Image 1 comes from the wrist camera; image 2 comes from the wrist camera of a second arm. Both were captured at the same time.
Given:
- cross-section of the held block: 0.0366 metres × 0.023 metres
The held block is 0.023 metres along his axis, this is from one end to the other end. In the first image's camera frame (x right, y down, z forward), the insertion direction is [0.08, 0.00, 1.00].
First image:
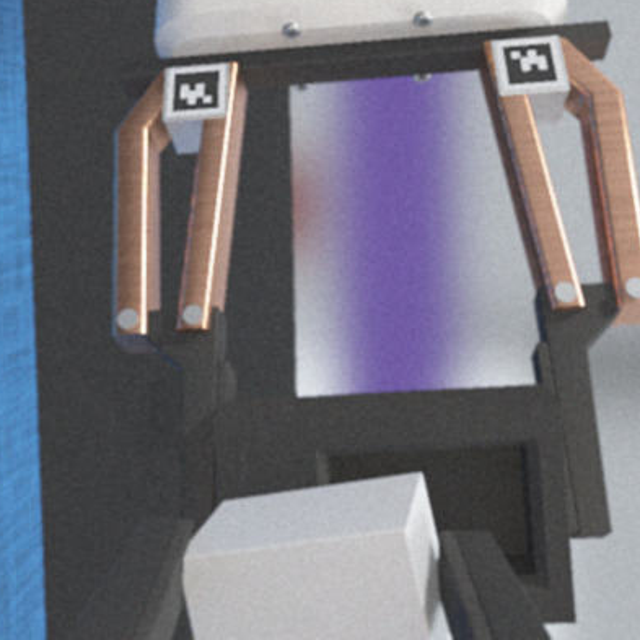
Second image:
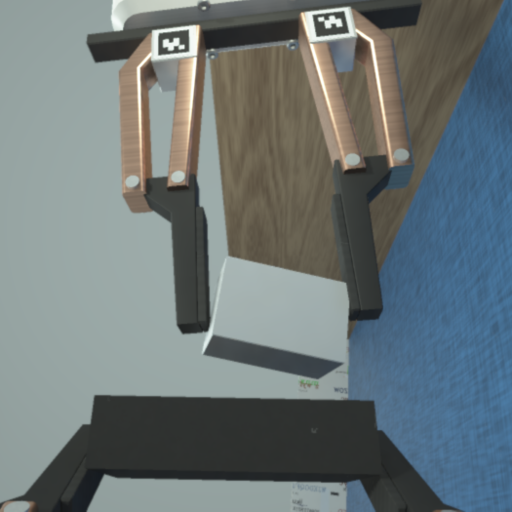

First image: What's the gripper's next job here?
Tilt the held block's back end 9 degrees right, pivoting on its leading end. Turn it 9 degrees clockwise, as seen from its back end. Move the held block 17.8 mm right. Then guide it straight in.
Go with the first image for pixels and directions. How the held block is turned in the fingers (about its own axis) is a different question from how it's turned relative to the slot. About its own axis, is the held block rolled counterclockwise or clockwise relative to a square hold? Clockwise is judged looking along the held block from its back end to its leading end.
Counterclockwise
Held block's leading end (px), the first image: (334, 551)
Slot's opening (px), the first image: (431, 518)
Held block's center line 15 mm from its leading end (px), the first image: (316, 592)
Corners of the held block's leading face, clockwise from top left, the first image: (224, 500), (421, 471), (452, 605), (251, 627)
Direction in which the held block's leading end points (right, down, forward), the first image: [0.23, -0.01, 0.97]
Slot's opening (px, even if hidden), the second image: (204, 411)
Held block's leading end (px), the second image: (269, 358)
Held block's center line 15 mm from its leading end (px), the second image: (275, 309)
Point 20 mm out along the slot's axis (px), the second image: (207, 339)
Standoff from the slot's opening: 14.4 mm
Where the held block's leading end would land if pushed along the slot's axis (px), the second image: (270, 412)
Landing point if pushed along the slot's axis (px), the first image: (337, 518)
